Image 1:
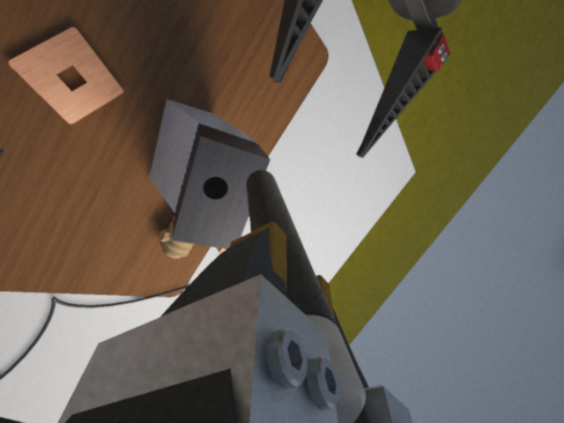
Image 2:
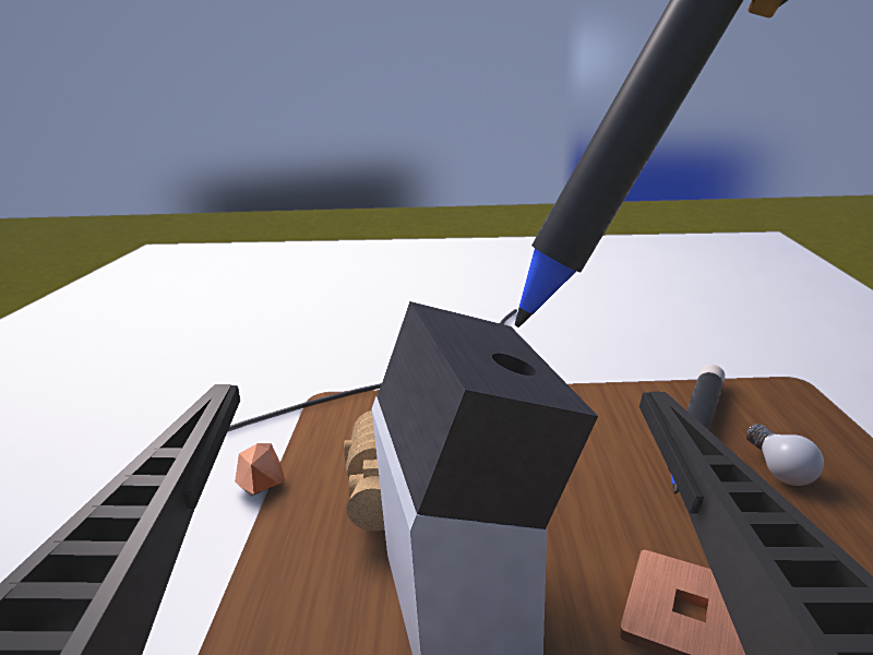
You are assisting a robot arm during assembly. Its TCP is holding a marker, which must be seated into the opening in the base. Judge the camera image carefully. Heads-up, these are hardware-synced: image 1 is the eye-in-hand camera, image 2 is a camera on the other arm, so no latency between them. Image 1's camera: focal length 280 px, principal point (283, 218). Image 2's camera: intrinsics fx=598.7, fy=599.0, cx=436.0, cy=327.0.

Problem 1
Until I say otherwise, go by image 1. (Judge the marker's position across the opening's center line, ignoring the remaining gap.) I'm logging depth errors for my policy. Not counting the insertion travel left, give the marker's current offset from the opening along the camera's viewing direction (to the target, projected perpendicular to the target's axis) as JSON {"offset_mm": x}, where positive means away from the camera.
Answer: {"offset_mm": -8}
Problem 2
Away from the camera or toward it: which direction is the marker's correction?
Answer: Away from the camera.
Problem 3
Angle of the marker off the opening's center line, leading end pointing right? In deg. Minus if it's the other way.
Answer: 6.3
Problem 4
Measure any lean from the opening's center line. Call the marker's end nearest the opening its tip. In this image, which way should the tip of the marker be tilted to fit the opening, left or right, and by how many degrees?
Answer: Left, 6.3 degrees
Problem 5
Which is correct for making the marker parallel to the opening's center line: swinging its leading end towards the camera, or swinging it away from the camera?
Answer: towards
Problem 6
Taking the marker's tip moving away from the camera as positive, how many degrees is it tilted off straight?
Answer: 6.2°
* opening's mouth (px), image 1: (215, 188)
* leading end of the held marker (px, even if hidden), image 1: (258, 173)
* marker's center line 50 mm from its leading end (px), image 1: (266, 204)
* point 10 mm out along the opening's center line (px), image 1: (217, 194)
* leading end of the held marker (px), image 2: (516, 326)
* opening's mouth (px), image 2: (514, 364)
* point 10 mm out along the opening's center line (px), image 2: (524, 338)
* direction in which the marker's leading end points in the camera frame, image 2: [-0.46, 0.85, 0.25]
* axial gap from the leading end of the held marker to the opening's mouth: 20 mm
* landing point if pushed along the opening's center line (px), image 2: (492, 386)
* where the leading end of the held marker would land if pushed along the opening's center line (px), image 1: (252, 163)
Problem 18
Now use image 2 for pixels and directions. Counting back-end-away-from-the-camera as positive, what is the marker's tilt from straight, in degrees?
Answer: 3.5 degrees
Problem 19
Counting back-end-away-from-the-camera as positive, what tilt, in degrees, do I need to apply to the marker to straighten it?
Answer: -3.5 degrees
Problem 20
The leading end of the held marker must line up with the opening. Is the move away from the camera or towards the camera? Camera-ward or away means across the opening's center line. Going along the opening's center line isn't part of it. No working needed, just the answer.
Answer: away
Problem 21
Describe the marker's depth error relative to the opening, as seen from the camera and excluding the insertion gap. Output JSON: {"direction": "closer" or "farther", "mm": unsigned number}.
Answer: {"direction": "closer", "mm": 29}
